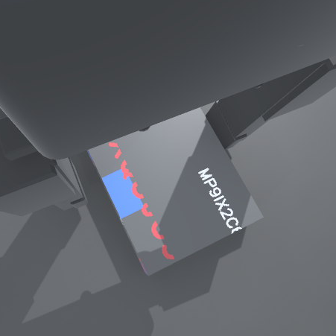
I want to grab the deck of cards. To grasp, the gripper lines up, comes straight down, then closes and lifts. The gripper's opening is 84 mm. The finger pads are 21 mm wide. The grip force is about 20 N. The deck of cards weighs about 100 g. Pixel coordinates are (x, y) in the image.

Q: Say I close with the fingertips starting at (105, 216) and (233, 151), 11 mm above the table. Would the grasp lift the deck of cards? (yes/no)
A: yes
